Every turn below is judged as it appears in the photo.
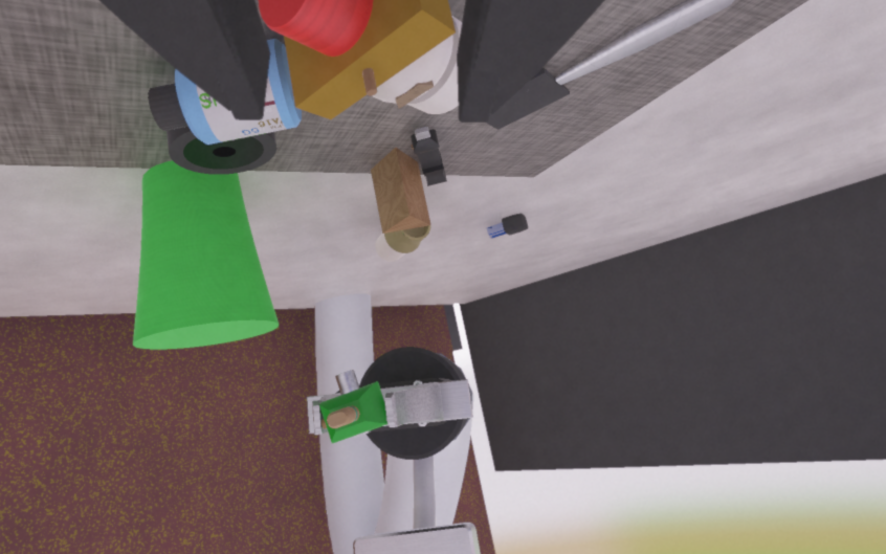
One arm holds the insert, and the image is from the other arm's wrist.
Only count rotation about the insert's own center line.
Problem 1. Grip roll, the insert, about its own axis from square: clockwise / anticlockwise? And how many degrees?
Anticlockwise, 13 degrees
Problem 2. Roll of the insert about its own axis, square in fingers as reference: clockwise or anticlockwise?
Anticlockwise
